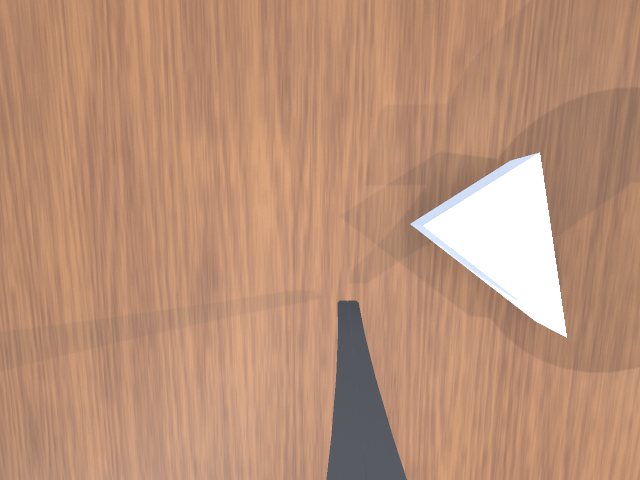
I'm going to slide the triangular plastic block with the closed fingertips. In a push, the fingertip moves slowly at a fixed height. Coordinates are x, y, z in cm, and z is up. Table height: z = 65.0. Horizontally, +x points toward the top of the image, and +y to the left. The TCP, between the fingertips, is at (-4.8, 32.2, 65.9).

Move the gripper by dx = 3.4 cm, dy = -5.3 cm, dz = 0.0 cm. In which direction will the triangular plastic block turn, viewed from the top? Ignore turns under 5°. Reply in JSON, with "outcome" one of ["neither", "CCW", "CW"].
{"outcome": "CW"}
